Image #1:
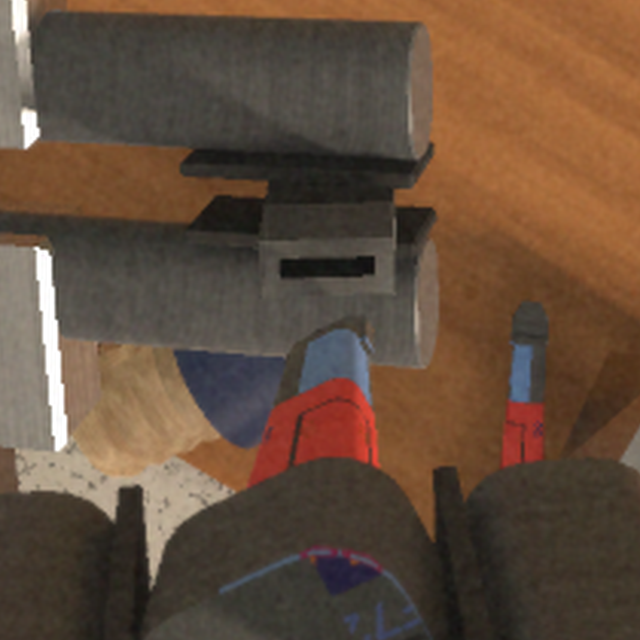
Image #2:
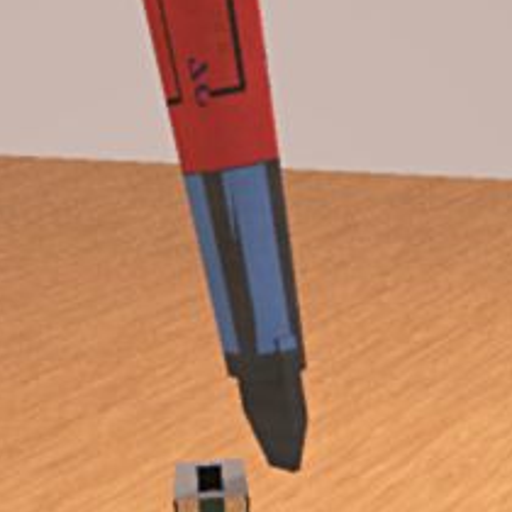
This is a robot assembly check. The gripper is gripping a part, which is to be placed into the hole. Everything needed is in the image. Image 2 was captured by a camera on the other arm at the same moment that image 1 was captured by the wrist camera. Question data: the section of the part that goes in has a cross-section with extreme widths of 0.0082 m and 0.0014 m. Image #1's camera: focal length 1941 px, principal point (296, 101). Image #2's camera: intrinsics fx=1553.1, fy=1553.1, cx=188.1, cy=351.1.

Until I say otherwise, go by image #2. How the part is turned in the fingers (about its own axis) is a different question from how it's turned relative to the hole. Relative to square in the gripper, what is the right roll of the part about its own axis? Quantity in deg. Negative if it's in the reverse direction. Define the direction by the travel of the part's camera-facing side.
25
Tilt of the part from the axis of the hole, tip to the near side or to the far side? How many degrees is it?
0 degrees
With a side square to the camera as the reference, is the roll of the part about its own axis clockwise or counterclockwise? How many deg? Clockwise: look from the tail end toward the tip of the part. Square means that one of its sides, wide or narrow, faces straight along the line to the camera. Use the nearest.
27 degrees counterclockwise
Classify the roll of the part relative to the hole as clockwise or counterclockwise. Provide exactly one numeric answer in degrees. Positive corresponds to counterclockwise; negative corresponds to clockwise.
25
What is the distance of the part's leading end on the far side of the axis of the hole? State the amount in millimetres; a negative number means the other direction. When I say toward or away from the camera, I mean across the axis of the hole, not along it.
0
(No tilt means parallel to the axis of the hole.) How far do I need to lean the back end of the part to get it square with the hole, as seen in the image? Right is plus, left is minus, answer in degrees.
6°
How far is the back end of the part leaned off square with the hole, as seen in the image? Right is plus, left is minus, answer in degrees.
-6°
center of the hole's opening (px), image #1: (326, 267)
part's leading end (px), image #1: (331, 326)
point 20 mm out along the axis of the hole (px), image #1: (319, 363)
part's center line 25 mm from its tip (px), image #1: (320, 426)
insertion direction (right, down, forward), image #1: [0.05, -0.31, 0.95]
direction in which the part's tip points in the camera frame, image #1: [0.05, -0.21, 0.98]
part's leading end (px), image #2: (284, 468)
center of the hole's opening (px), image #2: (209, 477)
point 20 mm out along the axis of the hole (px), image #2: (191, 221)
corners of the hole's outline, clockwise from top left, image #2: (196, 466), (221, 464), (224, 490), (197, 492)
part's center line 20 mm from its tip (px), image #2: (239, 215)
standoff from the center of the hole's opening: 0 mm
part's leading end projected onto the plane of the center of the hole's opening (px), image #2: (284, 471)
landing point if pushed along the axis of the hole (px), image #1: (332, 325)
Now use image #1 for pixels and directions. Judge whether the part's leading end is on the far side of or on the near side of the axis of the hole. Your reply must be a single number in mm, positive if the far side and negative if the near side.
6
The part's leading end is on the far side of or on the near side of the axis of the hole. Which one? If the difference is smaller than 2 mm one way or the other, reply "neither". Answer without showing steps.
far side
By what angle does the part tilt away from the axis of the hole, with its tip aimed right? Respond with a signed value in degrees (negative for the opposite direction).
1
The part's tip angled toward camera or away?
away
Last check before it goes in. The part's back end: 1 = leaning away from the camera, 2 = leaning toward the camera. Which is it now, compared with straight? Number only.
2
